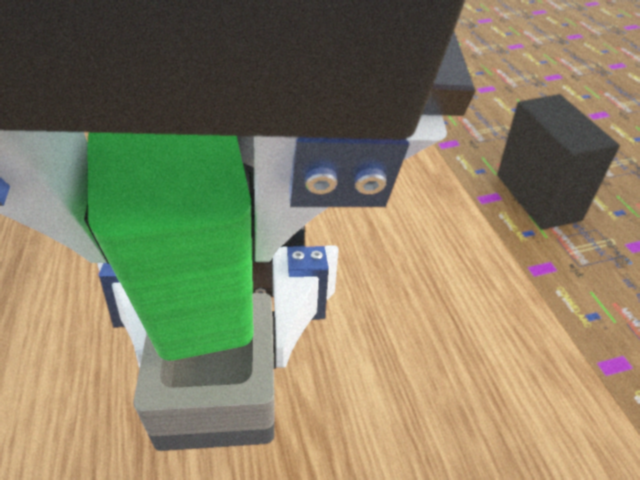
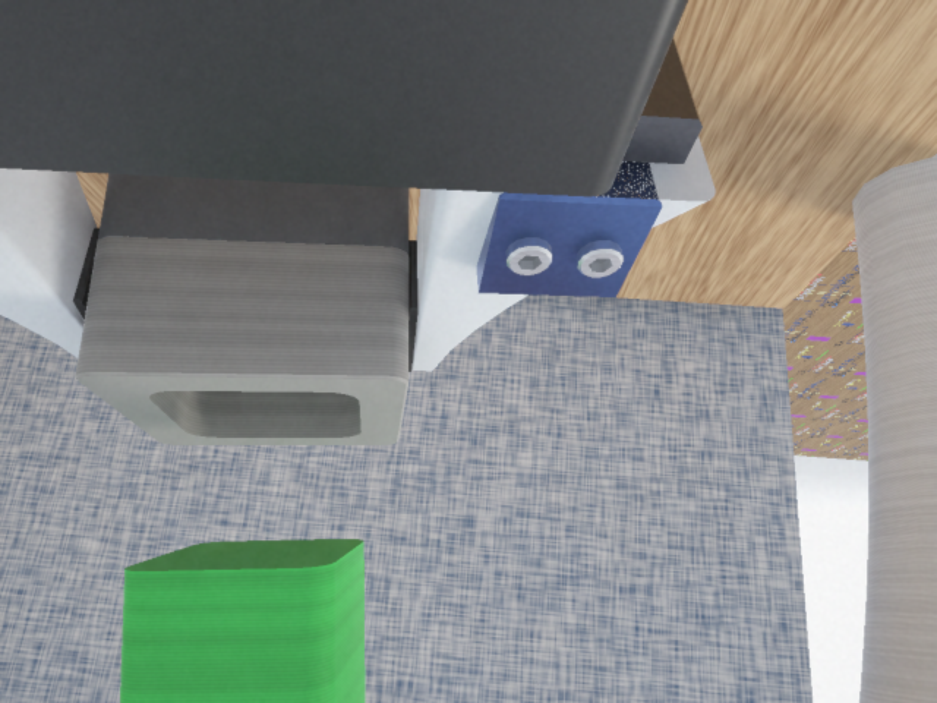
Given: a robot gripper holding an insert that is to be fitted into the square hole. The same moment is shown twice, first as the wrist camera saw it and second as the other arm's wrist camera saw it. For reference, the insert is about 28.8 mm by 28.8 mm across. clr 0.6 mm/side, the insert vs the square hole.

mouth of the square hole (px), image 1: (208, 345)
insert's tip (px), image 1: (201, 309)
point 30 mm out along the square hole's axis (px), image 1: (198, 291)
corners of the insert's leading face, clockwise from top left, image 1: (150, 277), (240, 262), (255, 343), (157, 363)
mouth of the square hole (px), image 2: (266, 417)
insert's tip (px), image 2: (256, 552)
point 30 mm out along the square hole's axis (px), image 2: (252, 616)
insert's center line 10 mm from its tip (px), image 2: (255, 621)
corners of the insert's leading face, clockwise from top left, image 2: (111, 571), (202, 541), (368, 538), (328, 567)
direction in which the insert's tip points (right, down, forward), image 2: [-0.03, -0.99, 0.13]
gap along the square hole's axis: 21 mm
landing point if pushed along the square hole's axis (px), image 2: (266, 417)
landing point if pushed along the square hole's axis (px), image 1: (208, 345)
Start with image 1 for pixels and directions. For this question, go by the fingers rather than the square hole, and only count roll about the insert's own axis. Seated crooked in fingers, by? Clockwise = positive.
-10°
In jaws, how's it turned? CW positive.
-10°
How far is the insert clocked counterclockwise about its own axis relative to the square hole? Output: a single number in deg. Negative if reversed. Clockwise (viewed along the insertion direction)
10
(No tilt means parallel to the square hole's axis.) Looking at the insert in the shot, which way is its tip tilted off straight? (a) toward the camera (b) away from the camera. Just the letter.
b
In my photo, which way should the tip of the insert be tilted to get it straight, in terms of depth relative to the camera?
Toward the camera
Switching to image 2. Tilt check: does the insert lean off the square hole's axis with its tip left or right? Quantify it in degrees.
3° left
